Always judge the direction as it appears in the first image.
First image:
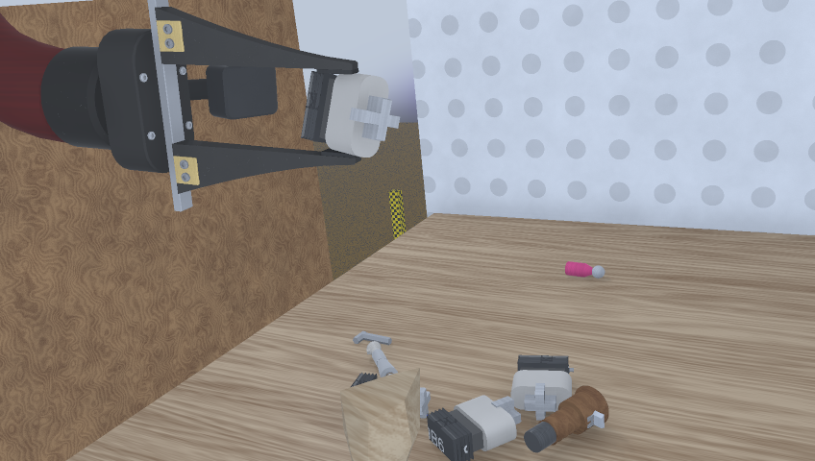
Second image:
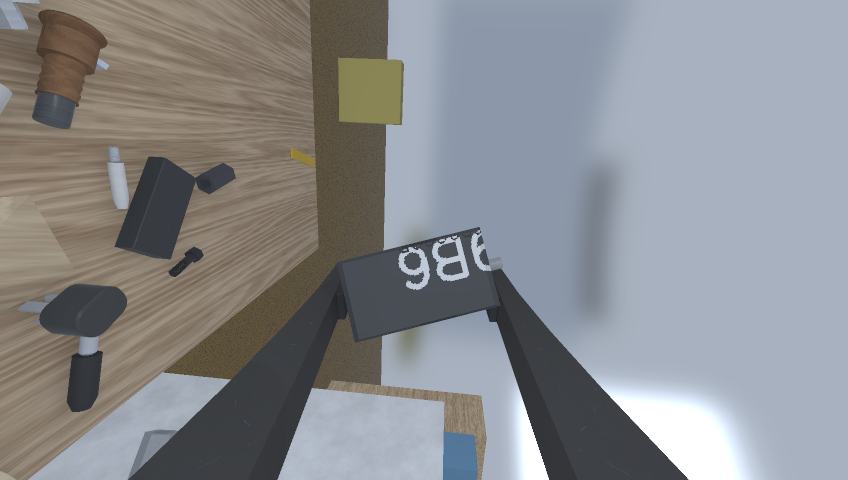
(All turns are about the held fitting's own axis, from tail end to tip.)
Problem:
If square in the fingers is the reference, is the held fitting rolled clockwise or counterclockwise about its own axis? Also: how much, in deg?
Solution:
15° clockwise
